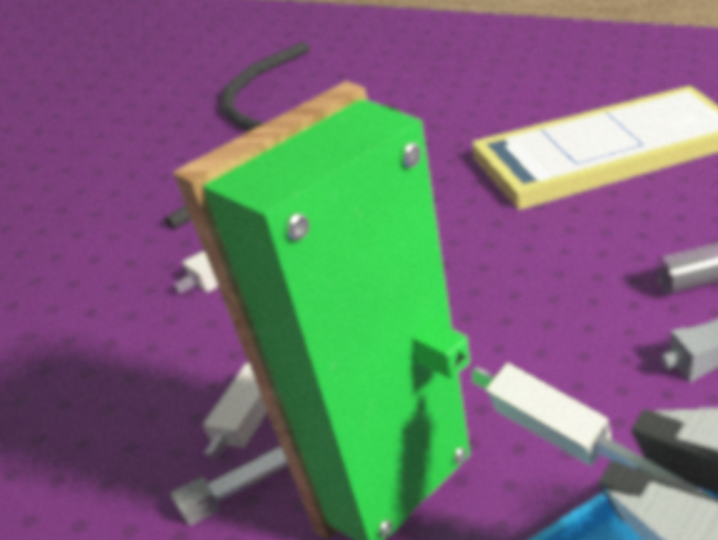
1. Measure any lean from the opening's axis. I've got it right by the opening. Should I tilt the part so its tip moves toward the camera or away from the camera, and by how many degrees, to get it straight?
Tip away from the camera, 2.0°
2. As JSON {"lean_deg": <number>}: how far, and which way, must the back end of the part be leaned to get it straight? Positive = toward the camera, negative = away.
{"lean_deg": 2.0}
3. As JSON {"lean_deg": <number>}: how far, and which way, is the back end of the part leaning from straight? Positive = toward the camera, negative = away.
{"lean_deg": -2.0}
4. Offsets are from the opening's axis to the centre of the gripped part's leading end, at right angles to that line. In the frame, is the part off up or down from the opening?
down
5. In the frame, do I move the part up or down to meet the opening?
up
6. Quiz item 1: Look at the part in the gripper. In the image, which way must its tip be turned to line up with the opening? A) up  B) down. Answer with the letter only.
B
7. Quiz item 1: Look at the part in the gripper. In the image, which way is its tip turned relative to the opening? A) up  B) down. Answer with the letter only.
A
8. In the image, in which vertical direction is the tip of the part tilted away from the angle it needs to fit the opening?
Up
